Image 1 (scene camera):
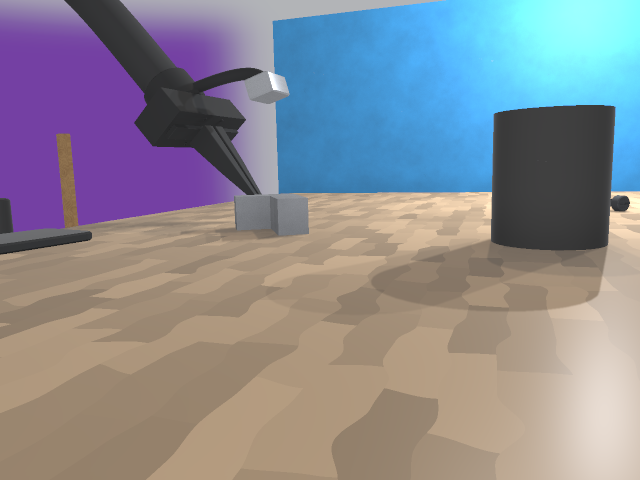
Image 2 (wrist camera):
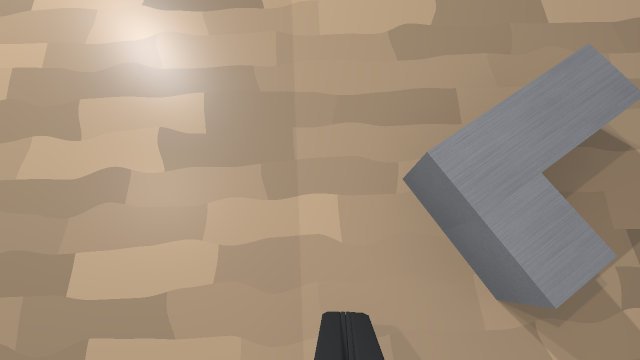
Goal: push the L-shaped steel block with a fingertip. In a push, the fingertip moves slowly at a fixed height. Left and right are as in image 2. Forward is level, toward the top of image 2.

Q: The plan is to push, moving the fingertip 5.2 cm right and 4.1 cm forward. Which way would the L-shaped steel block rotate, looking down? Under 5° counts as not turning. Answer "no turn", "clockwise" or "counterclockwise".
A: no turn

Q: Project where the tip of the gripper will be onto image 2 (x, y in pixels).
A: (480, 197)
